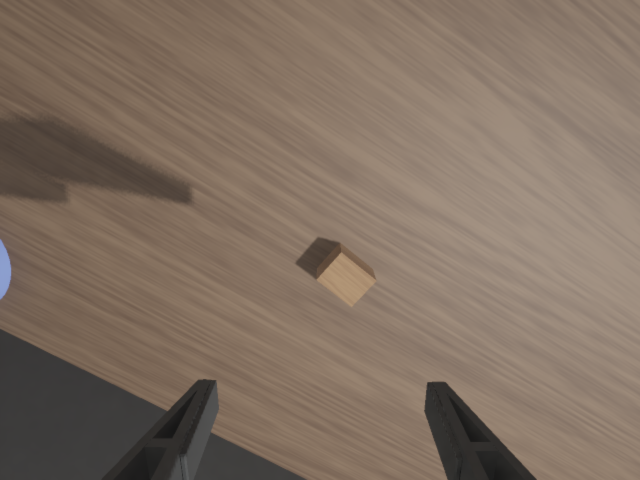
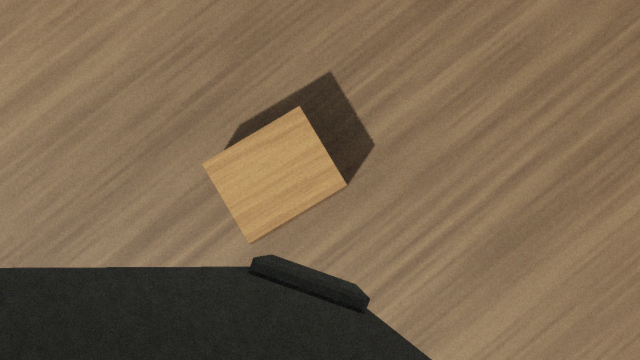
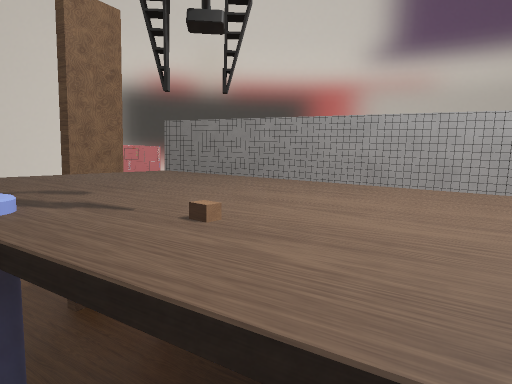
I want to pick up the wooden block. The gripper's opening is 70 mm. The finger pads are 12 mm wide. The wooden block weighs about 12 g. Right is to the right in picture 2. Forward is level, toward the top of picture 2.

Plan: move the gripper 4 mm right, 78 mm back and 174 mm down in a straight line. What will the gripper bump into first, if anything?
The table
